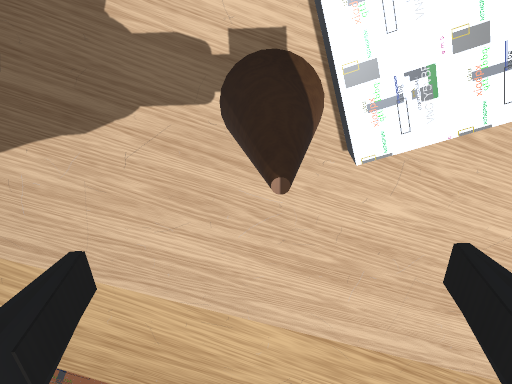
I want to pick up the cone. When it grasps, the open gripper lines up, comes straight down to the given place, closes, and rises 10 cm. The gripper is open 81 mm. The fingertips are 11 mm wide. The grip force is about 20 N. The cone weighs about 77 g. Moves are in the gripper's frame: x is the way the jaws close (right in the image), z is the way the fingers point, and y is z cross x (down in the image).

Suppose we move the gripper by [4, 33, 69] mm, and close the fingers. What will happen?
The fingers miss it, and close on air.
